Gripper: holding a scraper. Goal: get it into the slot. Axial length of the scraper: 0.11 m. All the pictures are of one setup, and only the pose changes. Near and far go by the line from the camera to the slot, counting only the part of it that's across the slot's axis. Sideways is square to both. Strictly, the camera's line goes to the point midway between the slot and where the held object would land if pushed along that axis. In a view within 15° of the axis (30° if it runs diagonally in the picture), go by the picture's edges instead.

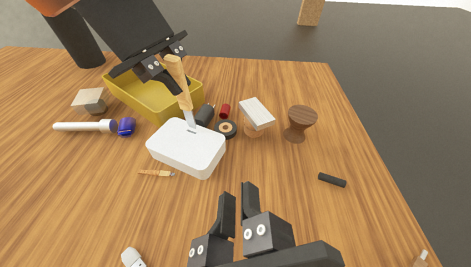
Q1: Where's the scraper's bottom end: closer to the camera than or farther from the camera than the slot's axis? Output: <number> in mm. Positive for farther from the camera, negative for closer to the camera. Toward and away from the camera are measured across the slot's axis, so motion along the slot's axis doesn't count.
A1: 0.7

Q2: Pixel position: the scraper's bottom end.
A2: (192, 127)

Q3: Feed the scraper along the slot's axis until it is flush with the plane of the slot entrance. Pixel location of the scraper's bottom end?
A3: (193, 130)

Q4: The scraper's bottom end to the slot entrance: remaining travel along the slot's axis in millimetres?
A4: 6.7 mm

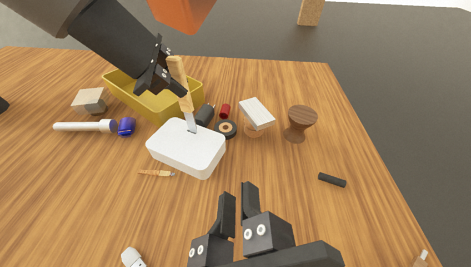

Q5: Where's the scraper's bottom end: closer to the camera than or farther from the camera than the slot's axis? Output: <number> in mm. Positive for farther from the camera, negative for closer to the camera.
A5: -2.9

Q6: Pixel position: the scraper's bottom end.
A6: (193, 131)

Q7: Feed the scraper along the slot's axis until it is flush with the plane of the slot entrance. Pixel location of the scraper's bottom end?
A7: (193, 132)

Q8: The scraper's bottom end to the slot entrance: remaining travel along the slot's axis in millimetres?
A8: 1.0 mm

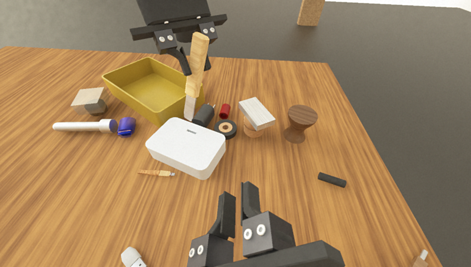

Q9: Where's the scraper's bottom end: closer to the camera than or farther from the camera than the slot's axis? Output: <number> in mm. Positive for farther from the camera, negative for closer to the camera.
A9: -1.5

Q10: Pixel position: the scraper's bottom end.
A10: (187, 119)

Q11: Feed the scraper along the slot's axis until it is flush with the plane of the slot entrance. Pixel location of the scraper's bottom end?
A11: (191, 132)

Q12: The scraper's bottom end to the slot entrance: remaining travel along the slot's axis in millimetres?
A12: 27.4 mm

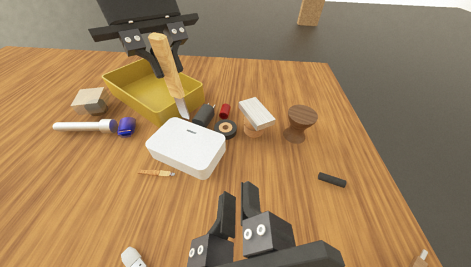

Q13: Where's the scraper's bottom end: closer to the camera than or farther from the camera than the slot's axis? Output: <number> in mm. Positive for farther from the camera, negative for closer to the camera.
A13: 2.6

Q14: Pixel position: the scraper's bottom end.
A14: (185, 118)

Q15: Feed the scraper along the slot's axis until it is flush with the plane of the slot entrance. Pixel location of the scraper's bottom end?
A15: (189, 130)

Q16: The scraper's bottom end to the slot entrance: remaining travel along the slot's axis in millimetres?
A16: 26.9 mm

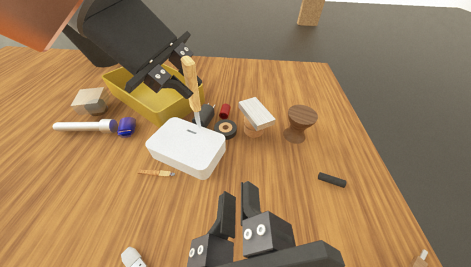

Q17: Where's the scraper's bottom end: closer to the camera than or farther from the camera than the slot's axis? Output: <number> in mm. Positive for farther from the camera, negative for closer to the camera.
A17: 3.1

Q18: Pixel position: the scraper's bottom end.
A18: (198, 126)

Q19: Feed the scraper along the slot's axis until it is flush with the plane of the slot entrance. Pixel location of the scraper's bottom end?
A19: (199, 128)

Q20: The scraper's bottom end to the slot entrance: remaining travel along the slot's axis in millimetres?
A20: 4.6 mm
